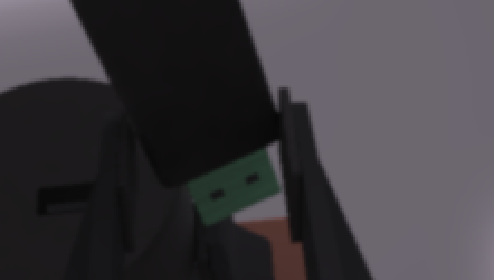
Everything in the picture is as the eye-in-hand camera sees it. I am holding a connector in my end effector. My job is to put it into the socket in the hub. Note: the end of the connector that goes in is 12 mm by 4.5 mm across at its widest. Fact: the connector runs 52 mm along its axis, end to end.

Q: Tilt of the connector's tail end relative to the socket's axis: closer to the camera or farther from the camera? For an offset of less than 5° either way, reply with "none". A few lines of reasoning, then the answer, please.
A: If it were straight, the connector would be seen about 32° from end-on
It's seen about 39° from end-on
Its tail end leans 39 - 32 = 7° farther from the camera, so its tip points closer to the camera
So: Farther

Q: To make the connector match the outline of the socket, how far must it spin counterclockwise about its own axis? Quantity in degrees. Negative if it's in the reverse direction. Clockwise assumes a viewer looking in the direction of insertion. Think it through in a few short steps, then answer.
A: Across its tip, its midline runs from (200, 216) to (277, 181)
Matched to the socket, that would run from (198, 206) to (280, 191)
So it's rolled about 18° counterclockwise
So: -18

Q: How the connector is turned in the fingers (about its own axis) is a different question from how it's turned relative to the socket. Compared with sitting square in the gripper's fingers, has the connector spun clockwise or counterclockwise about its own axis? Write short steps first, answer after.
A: Across its tip, its midline runs from (200, 216) to (277, 181)
Square in the fingers, that would run from (198, 207) to (280, 190)
So it's rolled about 17° counterclockwise
So: Counterclockwise

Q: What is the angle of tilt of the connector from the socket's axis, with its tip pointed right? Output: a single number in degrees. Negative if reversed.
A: 6

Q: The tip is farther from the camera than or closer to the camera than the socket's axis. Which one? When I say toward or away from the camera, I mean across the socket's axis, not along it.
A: Closer

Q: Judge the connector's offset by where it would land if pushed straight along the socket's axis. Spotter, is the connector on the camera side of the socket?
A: Yes
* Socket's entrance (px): (77, 197)
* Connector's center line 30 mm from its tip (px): (180, 57)
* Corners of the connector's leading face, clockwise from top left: (196, 205), (271, 170), (282, 192), (205, 227)
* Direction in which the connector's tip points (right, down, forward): [0.25, 0.65, 0.72]
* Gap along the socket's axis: 1.5 mm
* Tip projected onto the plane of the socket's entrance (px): (240, 204)
